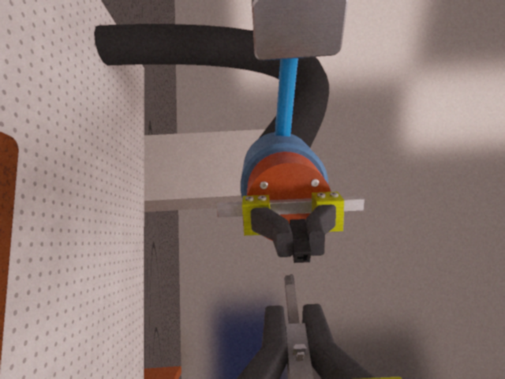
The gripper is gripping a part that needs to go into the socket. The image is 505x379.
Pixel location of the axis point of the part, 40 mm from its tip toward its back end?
(298, 368)
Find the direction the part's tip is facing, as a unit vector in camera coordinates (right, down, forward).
[-0.03, -0.69, 0.73]
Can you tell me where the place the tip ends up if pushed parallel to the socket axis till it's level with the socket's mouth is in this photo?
(286, 260)
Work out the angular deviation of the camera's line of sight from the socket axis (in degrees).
54 degrees
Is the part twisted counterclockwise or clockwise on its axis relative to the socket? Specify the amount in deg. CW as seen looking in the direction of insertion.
Can't tell exactly from this view: somewhere between 17 degrees clockwise and 26 degrees counterclockwise. I'd look again from closer, or from another side.
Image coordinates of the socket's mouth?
(302, 258)
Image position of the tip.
(288, 275)
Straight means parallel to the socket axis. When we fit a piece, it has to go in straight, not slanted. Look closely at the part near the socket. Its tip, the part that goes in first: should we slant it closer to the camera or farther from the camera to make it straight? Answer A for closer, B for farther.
B
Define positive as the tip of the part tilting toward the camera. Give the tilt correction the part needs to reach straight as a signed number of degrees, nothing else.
-3
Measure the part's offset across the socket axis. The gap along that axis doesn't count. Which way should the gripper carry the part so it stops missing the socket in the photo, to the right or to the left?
It should carry it to the right.
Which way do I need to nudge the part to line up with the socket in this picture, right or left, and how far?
Right, 7.9 mm
